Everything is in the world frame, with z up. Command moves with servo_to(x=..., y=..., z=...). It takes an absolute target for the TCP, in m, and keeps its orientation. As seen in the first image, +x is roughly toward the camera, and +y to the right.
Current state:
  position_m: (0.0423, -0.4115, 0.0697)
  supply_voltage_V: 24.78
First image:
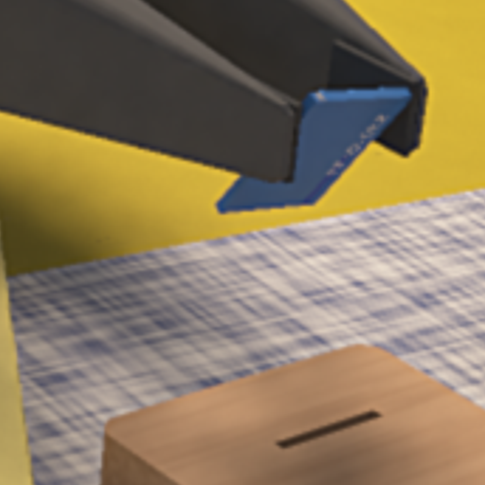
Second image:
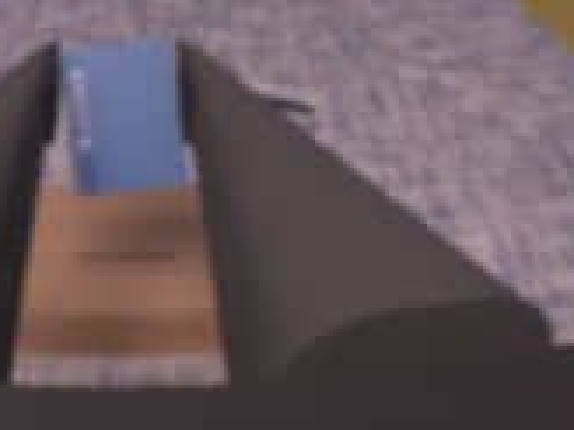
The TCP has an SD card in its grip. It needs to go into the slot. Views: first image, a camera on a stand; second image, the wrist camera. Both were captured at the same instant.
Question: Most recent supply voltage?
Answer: 24.78 V
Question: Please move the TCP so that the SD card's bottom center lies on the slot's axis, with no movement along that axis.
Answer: servo_to(x=0.0591, y=-0.3951, z=0.0697)
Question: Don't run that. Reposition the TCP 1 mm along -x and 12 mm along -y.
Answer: servo_to(x=0.0413, y=-0.4235, z=0.0697)
